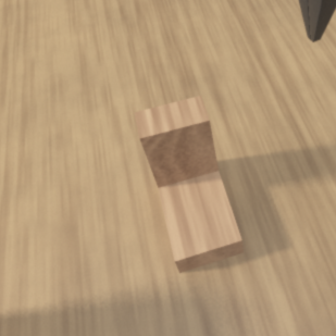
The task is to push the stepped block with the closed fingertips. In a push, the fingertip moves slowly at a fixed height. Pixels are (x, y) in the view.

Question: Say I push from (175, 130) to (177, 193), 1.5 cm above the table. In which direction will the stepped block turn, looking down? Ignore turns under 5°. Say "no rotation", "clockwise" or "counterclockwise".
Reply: counterclockwise

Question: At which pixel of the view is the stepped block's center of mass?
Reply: (188, 177)
